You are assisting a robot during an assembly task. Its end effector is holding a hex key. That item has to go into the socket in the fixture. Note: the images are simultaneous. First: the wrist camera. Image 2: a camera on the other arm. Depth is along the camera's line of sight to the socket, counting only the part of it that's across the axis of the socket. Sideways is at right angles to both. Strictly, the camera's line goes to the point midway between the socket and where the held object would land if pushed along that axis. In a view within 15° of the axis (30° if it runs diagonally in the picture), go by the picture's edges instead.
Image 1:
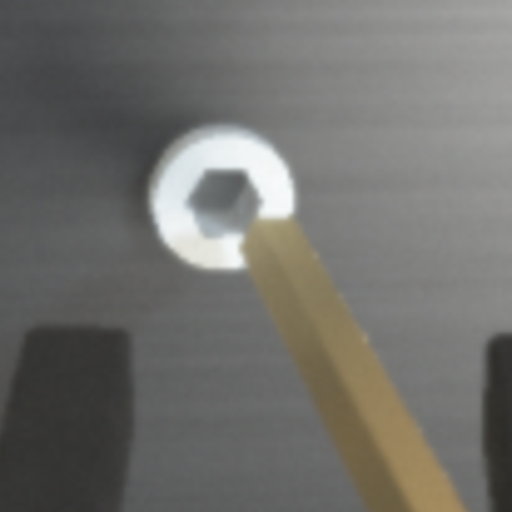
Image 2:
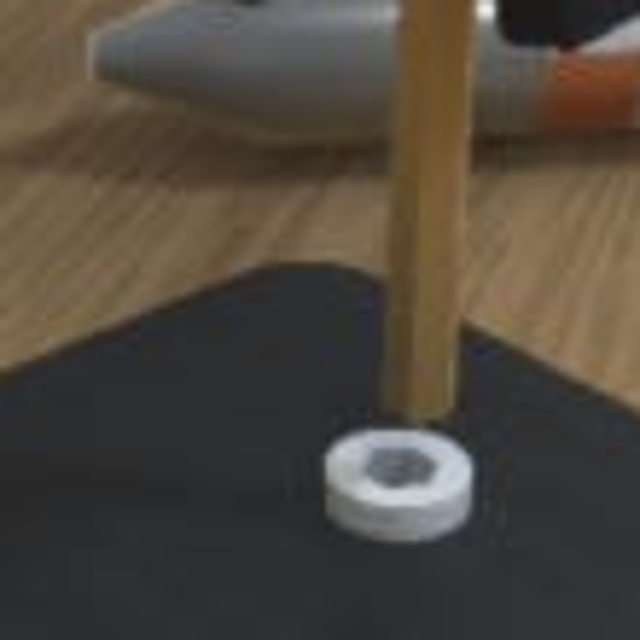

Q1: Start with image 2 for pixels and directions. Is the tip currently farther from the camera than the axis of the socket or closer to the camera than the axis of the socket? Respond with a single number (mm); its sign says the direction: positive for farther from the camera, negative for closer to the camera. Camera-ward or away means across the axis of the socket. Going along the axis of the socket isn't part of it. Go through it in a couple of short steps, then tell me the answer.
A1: Image 2: tip at [417, 405], socket at [398, 467]
Image 1: tip at [272, 244], socket at [224, 203]
Let g be the gap along the axis, d the offset away from image 2's camera, and s the offset to the right in image 2
s ≈ 1.2 mm
In image 2 it looks 4.6 mm out along the axis: 0.85 g + 0.53 d = 4.6
In image 1 it looks 4.6 mm out along the axis: 0.35 g - 0.9 d - 0.27 s = 4.6
Solving: g = 7.1 mm, d = -2.7 mm
So: -2.7

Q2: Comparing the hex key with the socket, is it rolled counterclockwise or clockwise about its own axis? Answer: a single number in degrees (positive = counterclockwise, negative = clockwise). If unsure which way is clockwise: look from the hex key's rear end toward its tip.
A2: 2
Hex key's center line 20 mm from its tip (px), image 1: [323, 337]
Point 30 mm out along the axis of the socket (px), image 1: [293, 339]
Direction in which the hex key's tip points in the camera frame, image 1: [-0.17, -0.34, 0.92]
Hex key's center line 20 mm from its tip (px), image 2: [429, 161]
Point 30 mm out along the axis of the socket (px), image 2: [415, 107]
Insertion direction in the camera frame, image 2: [-0.03, 0.81, 0.58]
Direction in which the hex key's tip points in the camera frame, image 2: [-0.03, 0.81, 0.58]
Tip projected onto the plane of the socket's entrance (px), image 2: [413, 486]
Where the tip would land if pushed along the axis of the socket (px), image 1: [257, 215]

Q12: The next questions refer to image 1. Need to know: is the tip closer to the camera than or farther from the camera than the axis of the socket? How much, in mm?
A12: 2.3 mm farther
